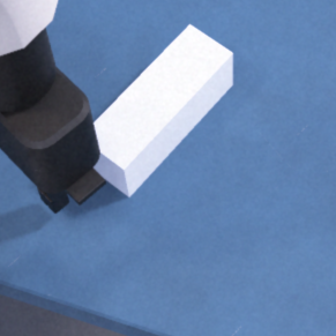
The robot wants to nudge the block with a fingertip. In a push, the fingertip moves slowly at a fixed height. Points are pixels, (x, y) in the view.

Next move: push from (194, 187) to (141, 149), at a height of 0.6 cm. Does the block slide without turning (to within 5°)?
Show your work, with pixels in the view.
In the view, it goes mostly left.
The center of mass is at (160, 109). Projected to the push's height, it's at (161, 120).
The push's line passes below the center of mass.
Pushing left, below the center of mass, turns it clockwise.
Answer: No.
